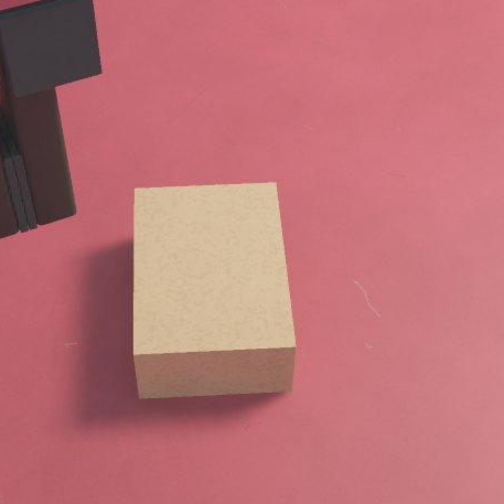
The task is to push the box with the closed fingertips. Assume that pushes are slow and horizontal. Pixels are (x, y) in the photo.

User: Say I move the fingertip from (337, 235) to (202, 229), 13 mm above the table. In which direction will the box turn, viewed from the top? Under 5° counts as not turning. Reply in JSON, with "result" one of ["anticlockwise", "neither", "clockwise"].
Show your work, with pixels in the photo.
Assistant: In the photo, it goes mostly left.
The center of mass is at (210, 286).
The push's line passes above the center of mass.
Pushing left, above the center of mass, turns it counterclockwise.
Answer: {"result": "anticlockwise"}
